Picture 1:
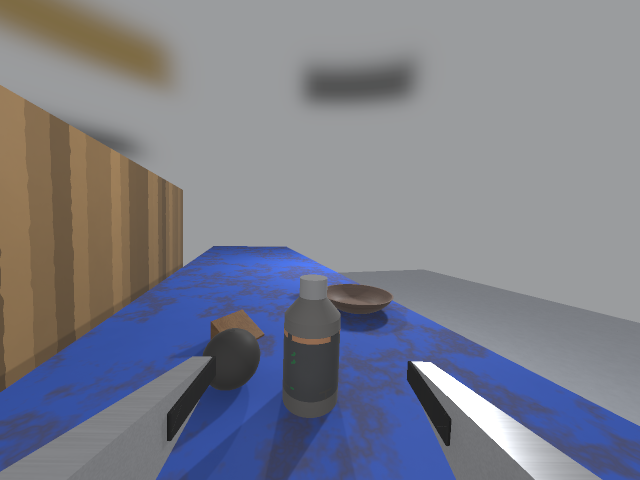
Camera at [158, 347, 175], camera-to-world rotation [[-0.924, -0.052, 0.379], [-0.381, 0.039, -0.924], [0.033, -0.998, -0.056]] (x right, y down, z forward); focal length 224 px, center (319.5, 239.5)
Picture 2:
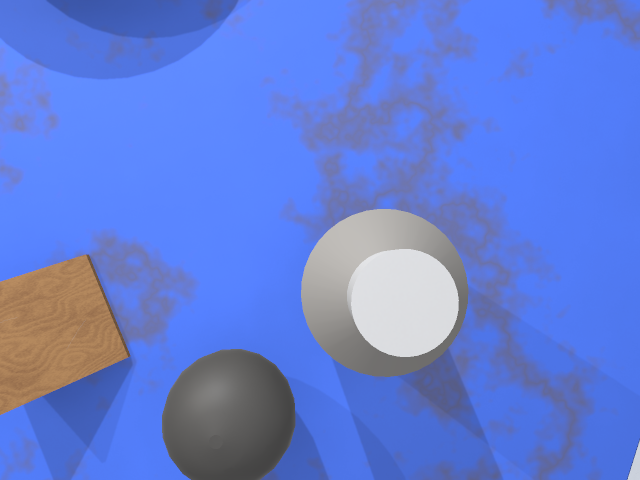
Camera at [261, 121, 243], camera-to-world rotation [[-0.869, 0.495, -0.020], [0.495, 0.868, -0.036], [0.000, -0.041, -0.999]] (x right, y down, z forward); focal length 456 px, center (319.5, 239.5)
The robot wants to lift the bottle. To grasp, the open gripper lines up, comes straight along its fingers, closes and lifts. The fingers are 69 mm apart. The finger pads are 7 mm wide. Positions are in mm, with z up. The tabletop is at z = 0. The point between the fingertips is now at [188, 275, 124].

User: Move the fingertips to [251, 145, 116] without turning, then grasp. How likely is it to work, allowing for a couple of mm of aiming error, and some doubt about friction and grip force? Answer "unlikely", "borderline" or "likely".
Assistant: borderline

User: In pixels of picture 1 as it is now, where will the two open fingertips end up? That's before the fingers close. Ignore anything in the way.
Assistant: [274, 284] and [342, 286]

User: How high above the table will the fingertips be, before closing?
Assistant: 116 mm

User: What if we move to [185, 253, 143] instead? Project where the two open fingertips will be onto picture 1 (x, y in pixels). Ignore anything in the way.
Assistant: [264, 297] and [419, 301]

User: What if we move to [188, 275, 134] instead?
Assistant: [216, 338] and [408, 343]

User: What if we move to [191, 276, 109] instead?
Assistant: [209, 404] and [398, 408]
